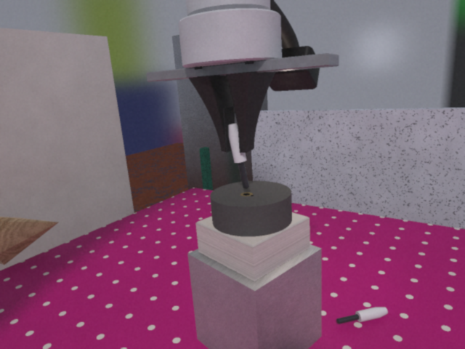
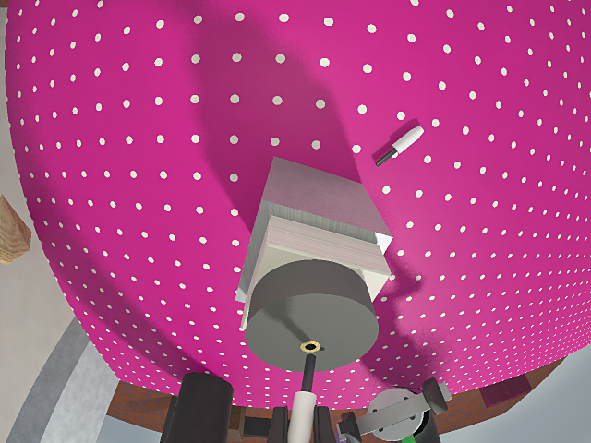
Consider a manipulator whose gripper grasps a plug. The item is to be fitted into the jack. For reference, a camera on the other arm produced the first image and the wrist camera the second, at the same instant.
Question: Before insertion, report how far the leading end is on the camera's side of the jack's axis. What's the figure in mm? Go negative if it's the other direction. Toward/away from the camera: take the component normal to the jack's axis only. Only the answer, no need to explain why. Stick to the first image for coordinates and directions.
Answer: 0.1
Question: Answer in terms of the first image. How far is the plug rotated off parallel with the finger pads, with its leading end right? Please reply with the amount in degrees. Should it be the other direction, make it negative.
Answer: 9
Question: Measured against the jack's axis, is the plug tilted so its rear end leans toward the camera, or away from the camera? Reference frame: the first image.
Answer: away
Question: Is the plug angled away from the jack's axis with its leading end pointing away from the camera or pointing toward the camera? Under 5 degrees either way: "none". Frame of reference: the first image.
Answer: none
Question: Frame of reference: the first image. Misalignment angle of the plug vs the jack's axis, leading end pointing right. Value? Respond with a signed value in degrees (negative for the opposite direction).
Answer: 9
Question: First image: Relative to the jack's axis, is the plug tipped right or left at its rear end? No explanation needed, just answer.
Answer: left
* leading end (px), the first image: (246, 188)
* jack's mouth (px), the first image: (246, 194)
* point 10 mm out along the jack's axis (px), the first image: (245, 179)
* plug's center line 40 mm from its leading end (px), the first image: (233, 127)
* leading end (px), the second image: (311, 355)
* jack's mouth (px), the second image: (310, 346)
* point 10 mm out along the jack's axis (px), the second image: (311, 367)
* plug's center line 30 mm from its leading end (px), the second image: (300, 425)
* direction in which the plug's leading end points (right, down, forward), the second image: [0.15, -0.51, 0.84]
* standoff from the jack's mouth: 4.3 mm
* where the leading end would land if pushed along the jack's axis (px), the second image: (310, 346)
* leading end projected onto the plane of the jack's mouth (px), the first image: (246, 194)
